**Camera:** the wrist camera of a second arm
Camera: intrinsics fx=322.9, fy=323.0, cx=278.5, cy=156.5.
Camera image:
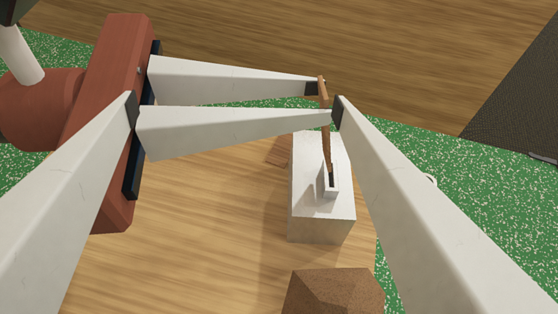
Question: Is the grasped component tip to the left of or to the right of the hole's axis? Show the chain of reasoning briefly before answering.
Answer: Tip at [327, 160], hole at [331, 174]
Gap along the axis ≈ 8.8 mm
Pushed straight in, it lands at [325, 166]
Its miss has a component of 7.9 px left
Scale that way ≈ 1.13 px/mm
Offset = 7.9 / 1.13 = 7.0 mm
Answer: Left

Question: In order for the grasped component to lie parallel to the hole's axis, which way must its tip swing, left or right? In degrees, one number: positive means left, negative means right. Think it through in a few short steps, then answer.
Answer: Tip at [327, 160]
50 mm back along its center line: [324, 122]
If it were straight, that would be at [338, 122]
The difference has a component of 13.1 px left
At about 1.33 px/mm, that's 13.1 / 1.33 = 9.8 mm
Its rear end leans asin(9.8 / 50) = 11° that way, so its tip points right
Answer: 11

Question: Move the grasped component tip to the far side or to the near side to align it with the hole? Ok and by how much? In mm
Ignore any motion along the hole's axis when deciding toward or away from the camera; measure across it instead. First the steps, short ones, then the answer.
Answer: Tip at [327, 160], hole at [331, 174]
Gap along the axis ≈ 8.8 mm
Pushed straight in, it lands at [325, 166]
Its miss has a component of 6.0 px to the far side
Scale that way ≈ 0.91 px/mm
Offset = 6.0 / 0.91 = 6.6 mm
Answer: Near side, 6.6 mm

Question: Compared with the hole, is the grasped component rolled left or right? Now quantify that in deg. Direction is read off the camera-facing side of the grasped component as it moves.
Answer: Right, 8 deg
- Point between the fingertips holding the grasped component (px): [328, 101]
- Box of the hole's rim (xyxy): [327, 162, 334, 187]
